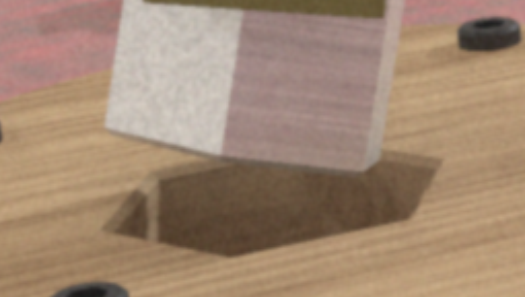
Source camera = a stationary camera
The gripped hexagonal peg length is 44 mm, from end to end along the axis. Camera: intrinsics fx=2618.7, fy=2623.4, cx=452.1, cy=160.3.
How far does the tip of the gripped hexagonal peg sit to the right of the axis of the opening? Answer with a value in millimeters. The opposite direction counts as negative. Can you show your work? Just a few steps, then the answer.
Lower end at x=244, y=151, opening at x=275, y=194
Gap along the axis ≈ 4.4 mm
Pushed straight in, it lands at x=250, y=198
Its miss has a component of 25.7 px to the left
Scale that way ≈ 11.25 px/mm
Offset = 25.7 / 11.25 = 2.3 mm
Final answer: -2.3
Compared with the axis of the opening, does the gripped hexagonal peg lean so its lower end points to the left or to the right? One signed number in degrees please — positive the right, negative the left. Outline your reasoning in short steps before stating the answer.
Lower end at x=244, y=151
10 mm back along its center line: x=261, y=39
If it were straight, that would be at x=230, y=42
The difference has a component of 31.6 px to the right
At about 11.42 px/mm, that's 31.6 / 11.42 = 2.8 mm
Its rear end leans asin(2.8 / 10) = 16° that way, so its lower end points to the left
Final answer: -16
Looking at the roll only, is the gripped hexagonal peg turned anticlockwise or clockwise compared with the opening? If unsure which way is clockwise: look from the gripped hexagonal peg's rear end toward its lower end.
Anticlockwise
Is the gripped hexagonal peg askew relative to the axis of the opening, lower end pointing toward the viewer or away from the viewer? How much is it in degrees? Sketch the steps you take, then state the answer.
If it were straight, the gripped hexagonal peg would be seen about 73° from end-on
It's seen about 84° from end-on
Its rear end leans 84 - 73 = 11° away from the viewer, so its lower end points toward the viewer
Final answer: 11° toward
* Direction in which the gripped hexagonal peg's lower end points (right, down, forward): [-0.16, 0.98, 0.09]
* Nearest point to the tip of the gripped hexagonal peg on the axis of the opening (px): x=269, y=146
